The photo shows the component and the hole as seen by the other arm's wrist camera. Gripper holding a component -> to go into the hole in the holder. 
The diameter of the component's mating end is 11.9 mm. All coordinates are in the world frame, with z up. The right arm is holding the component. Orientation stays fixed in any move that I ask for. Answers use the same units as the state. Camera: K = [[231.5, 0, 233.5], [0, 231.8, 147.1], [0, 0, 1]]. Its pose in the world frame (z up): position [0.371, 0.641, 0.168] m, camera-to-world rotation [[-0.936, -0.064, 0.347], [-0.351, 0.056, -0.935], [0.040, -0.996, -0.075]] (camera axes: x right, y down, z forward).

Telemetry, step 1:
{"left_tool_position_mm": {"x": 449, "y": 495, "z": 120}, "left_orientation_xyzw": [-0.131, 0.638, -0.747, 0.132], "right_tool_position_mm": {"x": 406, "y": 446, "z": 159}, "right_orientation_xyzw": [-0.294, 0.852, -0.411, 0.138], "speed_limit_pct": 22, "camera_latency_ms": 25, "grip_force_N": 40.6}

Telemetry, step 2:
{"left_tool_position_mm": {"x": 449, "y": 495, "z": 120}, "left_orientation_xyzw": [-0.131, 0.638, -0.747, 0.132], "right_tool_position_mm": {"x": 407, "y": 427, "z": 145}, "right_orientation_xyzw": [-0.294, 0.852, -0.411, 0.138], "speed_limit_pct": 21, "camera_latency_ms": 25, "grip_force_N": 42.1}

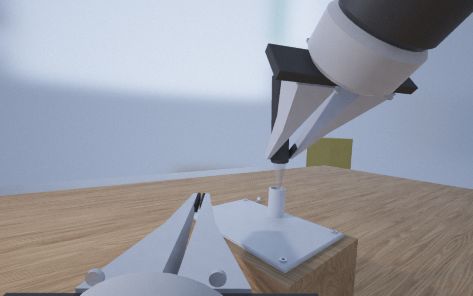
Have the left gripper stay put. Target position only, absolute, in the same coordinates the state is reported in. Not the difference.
{"x": 449, "y": 495, "z": 120}
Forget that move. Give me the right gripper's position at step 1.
{"x": 406, "y": 446, "z": 159}
